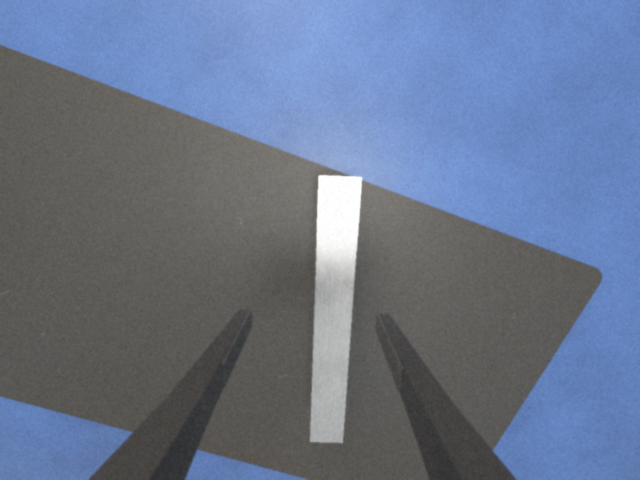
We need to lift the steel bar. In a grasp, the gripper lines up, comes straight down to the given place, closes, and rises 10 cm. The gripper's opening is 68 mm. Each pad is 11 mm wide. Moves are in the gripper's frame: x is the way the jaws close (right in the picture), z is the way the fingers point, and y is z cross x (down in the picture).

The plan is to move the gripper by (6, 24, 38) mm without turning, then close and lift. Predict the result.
It's held firmly, and lifts cleanly.

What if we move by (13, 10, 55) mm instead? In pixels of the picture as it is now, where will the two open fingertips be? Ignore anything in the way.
(288, 293) and (377, 295)

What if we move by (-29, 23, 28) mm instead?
(220, 325) and (321, 328)

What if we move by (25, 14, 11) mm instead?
(298, 329) and (410, 332)

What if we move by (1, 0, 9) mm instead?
(257, 309) and (374, 313)
